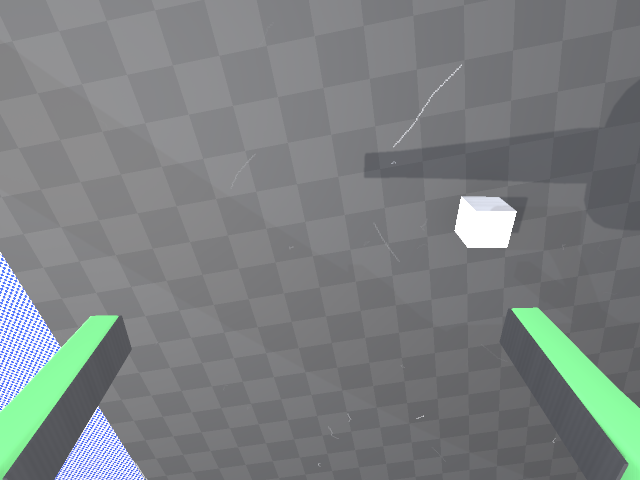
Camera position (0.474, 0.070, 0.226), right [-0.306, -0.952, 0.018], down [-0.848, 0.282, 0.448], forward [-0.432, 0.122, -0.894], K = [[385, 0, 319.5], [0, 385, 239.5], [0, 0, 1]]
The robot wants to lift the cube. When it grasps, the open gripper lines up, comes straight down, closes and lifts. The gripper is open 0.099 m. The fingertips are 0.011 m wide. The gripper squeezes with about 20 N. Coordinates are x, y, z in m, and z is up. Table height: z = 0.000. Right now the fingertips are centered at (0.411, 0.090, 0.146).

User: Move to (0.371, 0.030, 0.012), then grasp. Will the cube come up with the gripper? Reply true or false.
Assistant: false

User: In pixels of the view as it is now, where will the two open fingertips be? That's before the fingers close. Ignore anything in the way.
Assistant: (347, 208) and (511, 206)

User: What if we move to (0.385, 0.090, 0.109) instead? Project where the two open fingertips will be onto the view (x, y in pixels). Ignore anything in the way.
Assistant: (205, 318) and (466, 313)

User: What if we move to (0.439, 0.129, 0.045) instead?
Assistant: (112, 167) and (320, 165)
